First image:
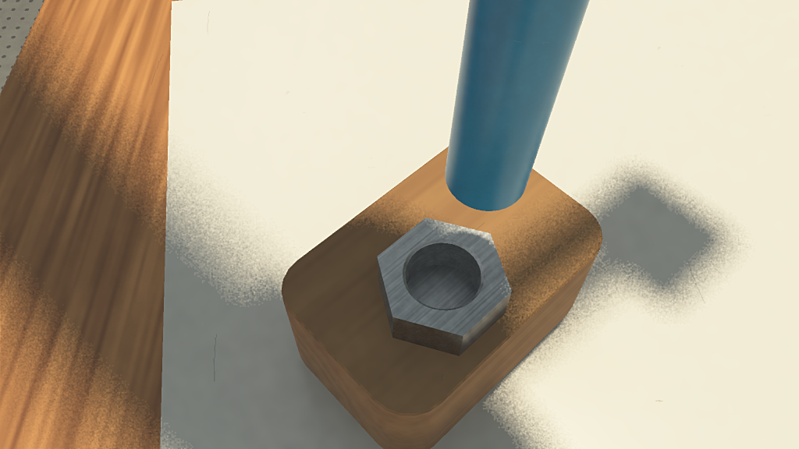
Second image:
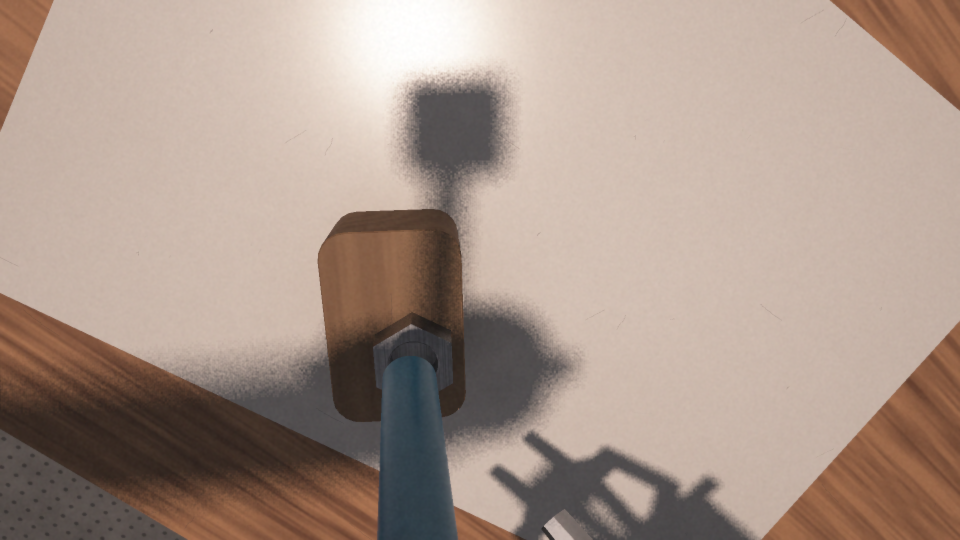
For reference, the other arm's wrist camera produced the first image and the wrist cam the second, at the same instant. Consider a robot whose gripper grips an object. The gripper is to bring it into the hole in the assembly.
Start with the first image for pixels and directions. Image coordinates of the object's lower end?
[485, 176]

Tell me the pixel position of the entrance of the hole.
[443, 273]

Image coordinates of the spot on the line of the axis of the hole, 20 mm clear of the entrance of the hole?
[448, 229]

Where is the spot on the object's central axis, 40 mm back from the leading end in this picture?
[518, 39]

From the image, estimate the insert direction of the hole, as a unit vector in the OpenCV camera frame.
[0.00, 0.55, 0.83]

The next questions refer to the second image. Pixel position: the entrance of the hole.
[413, 365]

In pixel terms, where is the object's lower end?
[409, 379]

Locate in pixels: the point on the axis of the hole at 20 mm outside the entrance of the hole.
[411, 391]

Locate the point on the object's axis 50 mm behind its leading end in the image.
[414, 482]

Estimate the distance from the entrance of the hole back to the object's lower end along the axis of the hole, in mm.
30.2 mm

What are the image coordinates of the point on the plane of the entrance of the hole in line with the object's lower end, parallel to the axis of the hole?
[412, 340]

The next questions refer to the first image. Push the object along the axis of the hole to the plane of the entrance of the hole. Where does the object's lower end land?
[472, 249]

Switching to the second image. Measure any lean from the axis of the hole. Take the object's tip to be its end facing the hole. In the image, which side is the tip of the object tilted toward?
Left

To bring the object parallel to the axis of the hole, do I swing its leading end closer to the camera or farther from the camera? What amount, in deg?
Farther, 2 degrees

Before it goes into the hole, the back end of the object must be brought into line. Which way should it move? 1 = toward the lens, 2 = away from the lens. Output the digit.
1

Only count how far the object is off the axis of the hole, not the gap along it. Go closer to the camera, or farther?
Farther.

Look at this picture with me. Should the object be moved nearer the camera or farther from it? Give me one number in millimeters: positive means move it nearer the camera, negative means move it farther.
-10.3 mm

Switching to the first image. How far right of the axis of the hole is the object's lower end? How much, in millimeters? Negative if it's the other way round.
6.3

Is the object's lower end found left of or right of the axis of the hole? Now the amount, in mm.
Right, 6.3 mm

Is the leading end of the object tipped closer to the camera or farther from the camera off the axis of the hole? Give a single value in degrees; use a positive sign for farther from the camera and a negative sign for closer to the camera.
4

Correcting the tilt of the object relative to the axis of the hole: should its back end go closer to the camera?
No
